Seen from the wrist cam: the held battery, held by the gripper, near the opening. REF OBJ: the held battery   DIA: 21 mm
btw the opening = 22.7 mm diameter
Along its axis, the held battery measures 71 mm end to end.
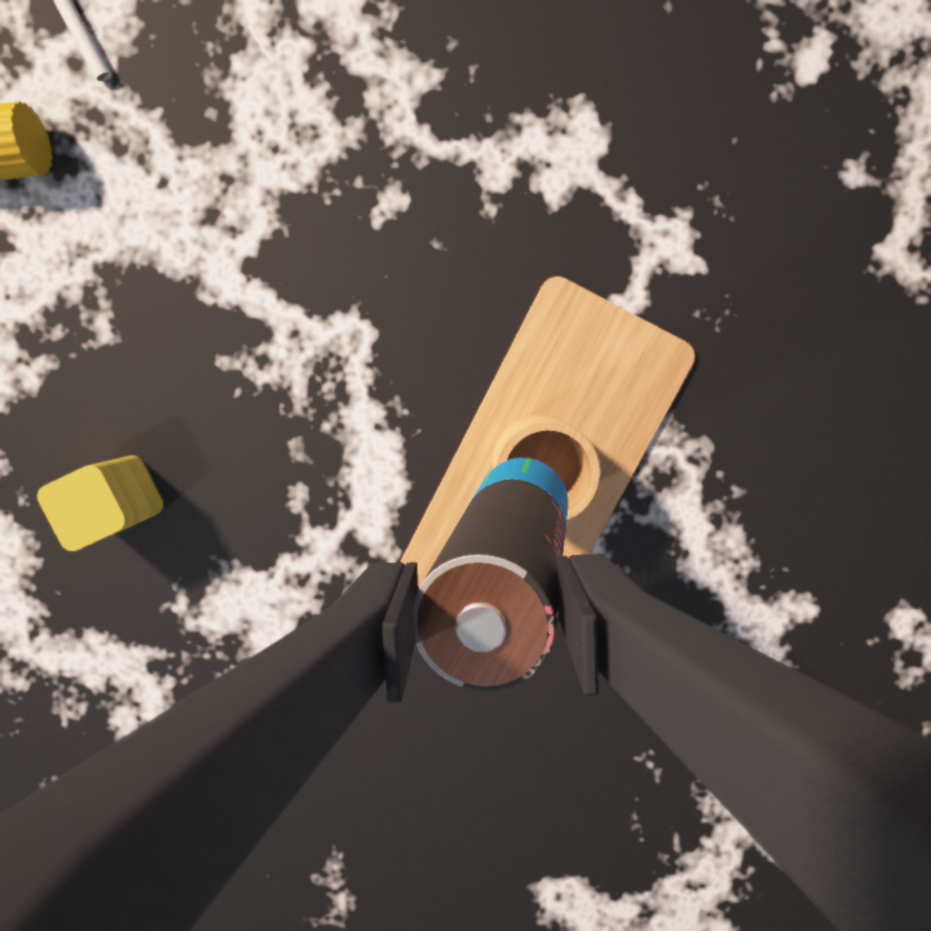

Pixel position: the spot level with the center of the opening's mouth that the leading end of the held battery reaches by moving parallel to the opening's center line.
(517, 487)
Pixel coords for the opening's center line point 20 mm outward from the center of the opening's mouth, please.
(555, 484)
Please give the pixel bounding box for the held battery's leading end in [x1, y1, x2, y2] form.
[478, 457, 568, 544]
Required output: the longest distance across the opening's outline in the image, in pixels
87
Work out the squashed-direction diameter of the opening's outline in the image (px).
85
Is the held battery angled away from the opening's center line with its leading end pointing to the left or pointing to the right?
right
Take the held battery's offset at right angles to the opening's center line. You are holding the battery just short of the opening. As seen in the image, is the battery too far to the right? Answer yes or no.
No
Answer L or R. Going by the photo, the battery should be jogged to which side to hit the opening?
R
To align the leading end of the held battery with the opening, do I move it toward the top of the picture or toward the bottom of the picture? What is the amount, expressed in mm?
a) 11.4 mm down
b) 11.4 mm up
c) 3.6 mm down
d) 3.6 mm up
d
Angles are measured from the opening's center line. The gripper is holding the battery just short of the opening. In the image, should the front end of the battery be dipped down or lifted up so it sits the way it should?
down
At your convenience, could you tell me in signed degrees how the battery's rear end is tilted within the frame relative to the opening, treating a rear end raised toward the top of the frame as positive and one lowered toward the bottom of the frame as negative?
-5°
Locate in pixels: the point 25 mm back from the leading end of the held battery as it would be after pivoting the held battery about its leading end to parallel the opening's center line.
(530, 522)
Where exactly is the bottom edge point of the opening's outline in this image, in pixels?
(547, 516)
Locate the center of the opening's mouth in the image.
(547, 473)
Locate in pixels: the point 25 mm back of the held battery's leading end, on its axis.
(512, 533)
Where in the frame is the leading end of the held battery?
(522, 502)
